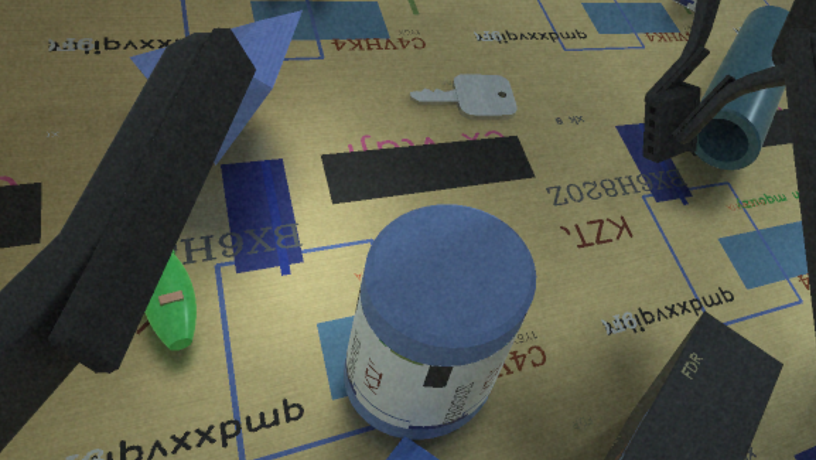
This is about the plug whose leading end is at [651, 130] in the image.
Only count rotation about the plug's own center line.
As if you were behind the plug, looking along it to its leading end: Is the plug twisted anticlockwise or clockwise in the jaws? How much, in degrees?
27.1° clockwise
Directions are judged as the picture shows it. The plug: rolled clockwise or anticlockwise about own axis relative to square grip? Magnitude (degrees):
27.1° anticlockwise
